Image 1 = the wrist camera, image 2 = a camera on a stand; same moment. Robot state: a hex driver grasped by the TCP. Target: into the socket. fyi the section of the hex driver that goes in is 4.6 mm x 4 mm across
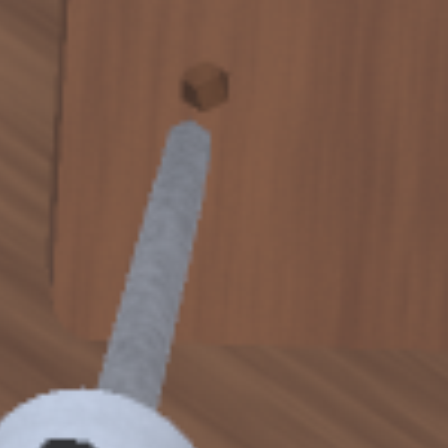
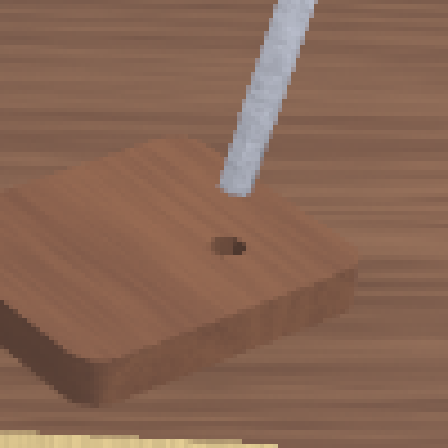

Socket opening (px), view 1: (205, 86)
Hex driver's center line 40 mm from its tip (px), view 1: (130, 385)
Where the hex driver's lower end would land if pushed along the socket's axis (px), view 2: (229, 232)
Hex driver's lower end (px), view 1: (190, 141)
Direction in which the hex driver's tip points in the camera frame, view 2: [-0.30, 0.91, 0.29]
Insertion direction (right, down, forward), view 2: [-0.10, 0.88, 0.46]
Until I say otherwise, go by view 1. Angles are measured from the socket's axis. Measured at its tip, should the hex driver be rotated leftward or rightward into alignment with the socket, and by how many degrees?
Leftward, 14°
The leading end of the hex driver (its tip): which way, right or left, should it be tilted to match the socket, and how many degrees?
Left, 14°
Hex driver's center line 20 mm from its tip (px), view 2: (280, 50)
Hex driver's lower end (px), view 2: (234, 190)
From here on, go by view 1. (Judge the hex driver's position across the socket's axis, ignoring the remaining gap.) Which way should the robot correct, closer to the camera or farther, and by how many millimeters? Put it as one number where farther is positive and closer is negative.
-1.4 mm
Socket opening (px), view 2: (227, 246)
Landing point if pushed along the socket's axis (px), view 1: (180, 109)
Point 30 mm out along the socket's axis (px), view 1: (263, 253)
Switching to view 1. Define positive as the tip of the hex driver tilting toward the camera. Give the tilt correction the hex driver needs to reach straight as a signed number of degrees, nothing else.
6
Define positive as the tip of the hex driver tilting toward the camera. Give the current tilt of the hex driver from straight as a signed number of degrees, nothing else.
-6
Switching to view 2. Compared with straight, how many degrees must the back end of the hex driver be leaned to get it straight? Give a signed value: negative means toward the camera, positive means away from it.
-10°
